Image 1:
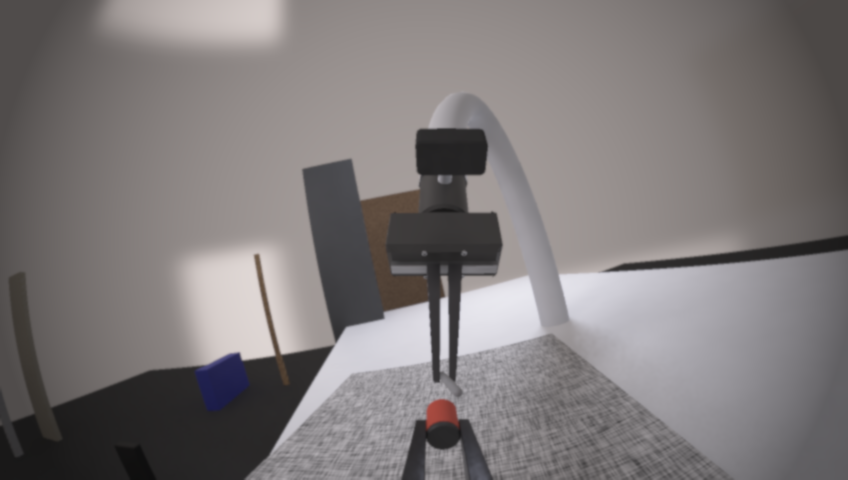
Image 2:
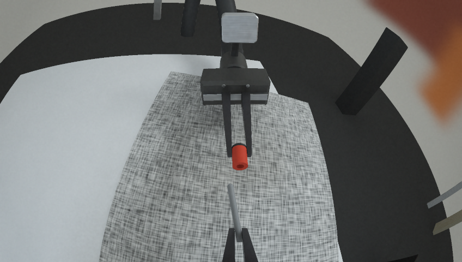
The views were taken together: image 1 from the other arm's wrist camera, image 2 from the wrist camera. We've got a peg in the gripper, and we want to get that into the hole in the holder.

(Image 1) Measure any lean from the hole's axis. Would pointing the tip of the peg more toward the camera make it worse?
Yes

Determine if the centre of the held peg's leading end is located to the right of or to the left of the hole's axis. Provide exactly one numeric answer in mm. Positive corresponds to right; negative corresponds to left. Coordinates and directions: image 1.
10.6

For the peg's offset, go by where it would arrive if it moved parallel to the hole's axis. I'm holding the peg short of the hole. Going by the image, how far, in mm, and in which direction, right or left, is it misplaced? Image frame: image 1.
10.6 mm, right

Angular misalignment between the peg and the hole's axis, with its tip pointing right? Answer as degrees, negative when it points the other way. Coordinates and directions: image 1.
10
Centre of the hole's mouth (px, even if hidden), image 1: [441, 411]
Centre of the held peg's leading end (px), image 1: [459, 393]
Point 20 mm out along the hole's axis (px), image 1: [440, 393]
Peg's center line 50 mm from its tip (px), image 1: [443, 376]
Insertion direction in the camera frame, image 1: [-0.02, 0.01, -1.00]
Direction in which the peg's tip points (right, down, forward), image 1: [0.13, -0.22, -0.97]
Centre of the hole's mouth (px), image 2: [240, 166]
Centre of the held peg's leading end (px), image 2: [229, 183]
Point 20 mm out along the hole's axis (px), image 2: [241, 184]
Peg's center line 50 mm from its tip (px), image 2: [239, 236]
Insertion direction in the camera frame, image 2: [-0.02, -0.73, 0.68]
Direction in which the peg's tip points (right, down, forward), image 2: [-0.16, -0.86, 0.49]
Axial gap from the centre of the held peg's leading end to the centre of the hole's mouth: 19.0 mm
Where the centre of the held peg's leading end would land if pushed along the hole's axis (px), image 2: [229, 166]
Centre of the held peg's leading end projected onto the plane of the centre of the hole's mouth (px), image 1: [462, 410]
